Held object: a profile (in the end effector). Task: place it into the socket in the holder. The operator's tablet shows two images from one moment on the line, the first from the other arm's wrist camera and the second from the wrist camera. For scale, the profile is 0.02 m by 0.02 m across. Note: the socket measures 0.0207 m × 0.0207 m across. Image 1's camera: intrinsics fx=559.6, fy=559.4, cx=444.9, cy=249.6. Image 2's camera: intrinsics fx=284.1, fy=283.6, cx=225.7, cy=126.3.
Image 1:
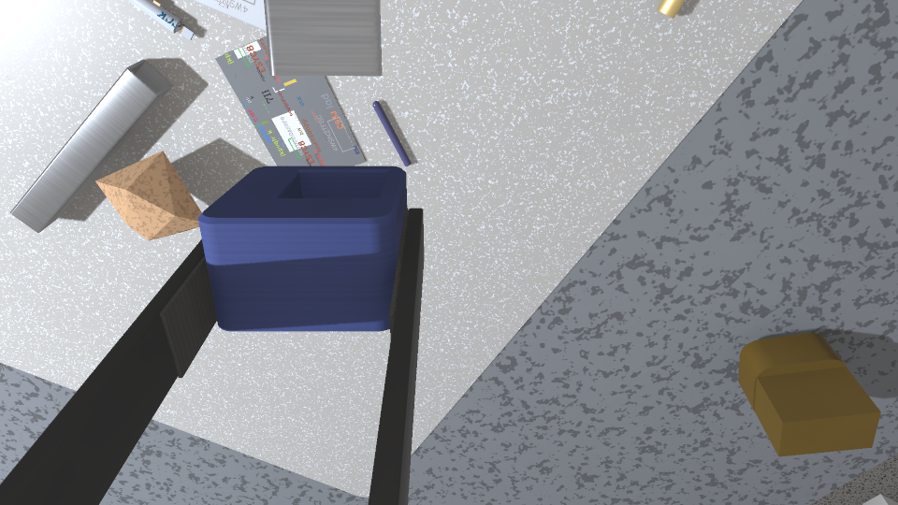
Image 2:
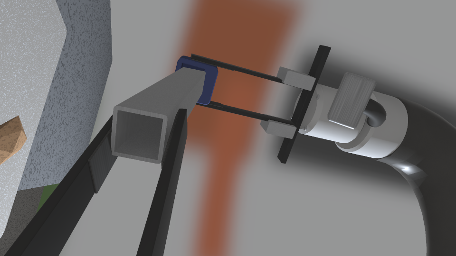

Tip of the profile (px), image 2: (192, 81)
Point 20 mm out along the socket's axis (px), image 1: (327, 87)
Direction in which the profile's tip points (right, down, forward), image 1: [-0.01, 0.95, 0.30]
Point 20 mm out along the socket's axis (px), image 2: (189, 81)
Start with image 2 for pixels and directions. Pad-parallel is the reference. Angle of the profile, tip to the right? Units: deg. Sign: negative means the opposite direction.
4
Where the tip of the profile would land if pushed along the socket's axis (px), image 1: (339, 185)
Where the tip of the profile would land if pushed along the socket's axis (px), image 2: (193, 76)
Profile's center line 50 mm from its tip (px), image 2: (181, 91)
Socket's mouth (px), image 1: (335, 182)
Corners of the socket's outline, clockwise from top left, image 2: (182, 63), (204, 69), (198, 90), (177, 85)
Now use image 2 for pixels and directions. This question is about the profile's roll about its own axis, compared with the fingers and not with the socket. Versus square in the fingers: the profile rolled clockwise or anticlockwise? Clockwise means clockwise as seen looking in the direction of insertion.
Clockwise
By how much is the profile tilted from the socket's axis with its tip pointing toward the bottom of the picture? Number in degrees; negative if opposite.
2
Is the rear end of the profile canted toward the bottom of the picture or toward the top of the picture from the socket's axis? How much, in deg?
Up, 2 deg
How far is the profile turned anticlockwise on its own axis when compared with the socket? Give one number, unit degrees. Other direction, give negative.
5
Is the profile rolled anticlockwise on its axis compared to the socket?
Yes
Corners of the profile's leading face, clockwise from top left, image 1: (268, 75), (288, 75), (382, 75), (380, 76)
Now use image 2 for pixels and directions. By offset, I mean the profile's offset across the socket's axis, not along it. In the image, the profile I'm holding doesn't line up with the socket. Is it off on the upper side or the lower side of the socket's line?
upper
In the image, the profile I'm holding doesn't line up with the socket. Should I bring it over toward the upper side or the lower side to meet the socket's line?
lower
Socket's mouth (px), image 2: (190, 77)
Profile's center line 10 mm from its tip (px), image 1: (327, 21)
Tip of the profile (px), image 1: (330, 75)
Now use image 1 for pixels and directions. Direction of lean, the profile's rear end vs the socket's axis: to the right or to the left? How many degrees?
Right, 1 deg
